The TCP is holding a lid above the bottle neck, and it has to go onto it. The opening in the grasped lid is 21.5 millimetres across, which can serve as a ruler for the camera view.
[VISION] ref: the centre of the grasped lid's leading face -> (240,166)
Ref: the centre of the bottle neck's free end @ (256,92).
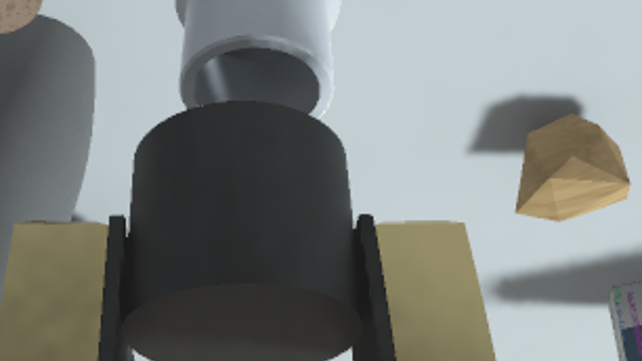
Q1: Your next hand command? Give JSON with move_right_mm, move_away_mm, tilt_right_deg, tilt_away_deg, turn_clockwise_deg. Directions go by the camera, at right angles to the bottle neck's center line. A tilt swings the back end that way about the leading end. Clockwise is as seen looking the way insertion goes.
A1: {"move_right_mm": 1.8, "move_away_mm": -0.3, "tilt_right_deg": -3, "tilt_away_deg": -2, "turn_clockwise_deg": 0}
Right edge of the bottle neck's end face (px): (330,94)
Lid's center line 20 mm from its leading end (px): (242,316)
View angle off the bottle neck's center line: 48°
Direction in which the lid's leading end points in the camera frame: [0.02, -0.80, 0.60]
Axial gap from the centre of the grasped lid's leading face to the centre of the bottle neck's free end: 12 mm
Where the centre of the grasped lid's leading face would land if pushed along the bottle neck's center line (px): (242,93)
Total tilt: 3°
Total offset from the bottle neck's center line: 2 mm
